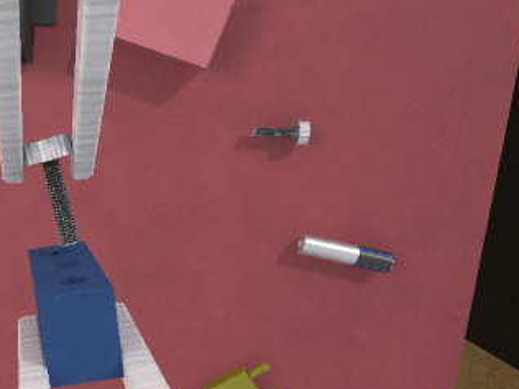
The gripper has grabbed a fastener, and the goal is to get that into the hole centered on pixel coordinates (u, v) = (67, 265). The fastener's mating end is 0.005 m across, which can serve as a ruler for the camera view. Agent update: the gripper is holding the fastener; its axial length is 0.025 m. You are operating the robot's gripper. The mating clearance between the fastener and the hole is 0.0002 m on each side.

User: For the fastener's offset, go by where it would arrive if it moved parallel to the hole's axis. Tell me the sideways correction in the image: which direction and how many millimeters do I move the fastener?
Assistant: Left, 1 mm
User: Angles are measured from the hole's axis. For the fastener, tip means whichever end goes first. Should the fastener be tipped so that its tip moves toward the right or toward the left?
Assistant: Its tip should move toward the left.
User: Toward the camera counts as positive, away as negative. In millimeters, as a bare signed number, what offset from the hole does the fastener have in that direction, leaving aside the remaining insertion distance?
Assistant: -11
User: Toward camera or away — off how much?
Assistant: 11 mm away from the camera.
